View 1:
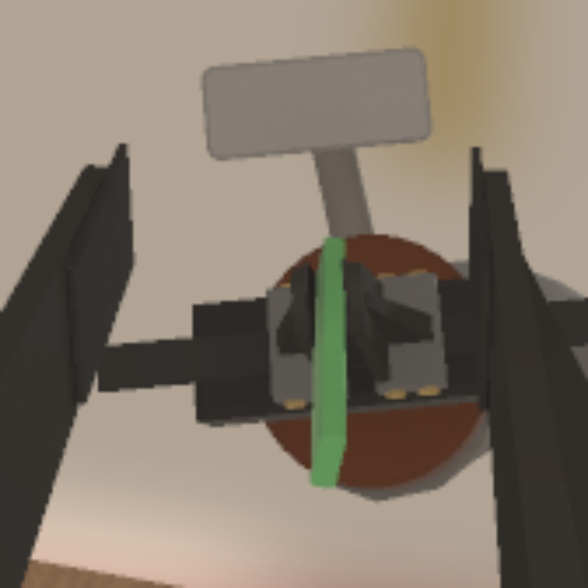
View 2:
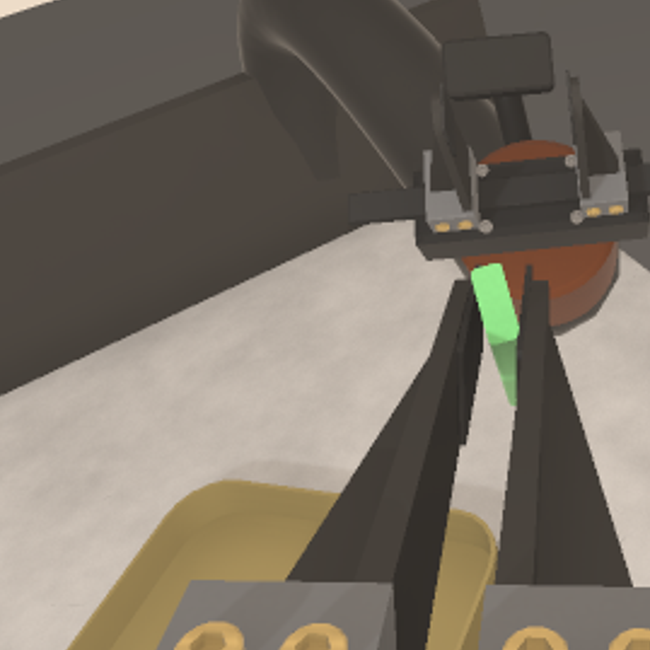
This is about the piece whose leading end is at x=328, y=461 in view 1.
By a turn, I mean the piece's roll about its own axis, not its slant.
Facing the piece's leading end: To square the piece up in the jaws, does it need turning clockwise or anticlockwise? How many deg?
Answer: 18 deg anticlockwise
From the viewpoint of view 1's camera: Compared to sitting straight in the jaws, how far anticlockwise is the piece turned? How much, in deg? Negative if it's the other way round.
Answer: -18
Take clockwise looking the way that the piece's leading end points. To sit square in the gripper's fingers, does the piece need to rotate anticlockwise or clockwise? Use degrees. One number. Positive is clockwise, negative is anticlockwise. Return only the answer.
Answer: 18
